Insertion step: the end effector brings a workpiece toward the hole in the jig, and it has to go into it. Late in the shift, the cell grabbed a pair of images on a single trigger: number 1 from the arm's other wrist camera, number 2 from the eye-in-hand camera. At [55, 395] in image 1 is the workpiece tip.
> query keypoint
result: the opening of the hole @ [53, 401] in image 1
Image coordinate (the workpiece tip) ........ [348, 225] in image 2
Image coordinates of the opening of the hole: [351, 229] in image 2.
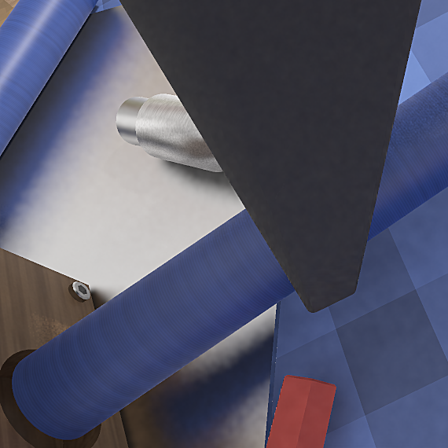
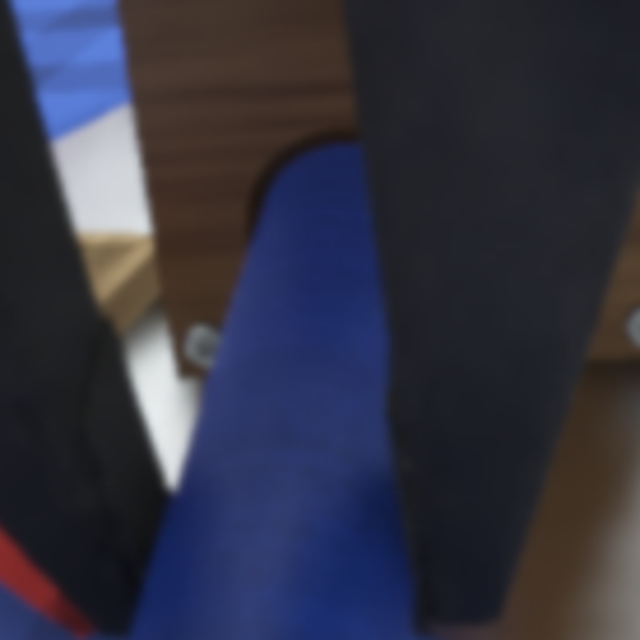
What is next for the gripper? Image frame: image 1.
It's lined up and straight, so push it straight in.
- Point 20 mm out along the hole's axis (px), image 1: [128, 350]
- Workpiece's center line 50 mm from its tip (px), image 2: [305, 447]
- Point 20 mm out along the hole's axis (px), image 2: [337, 302]
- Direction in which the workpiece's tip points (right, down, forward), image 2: [-0.05, -0.58, 0.81]
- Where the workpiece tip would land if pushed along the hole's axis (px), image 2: [350, 219]
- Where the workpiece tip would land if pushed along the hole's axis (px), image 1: [48, 400]

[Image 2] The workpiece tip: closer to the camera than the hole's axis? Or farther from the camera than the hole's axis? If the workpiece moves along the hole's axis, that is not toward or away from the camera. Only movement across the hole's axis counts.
Closer

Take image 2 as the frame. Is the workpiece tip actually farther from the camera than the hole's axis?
No
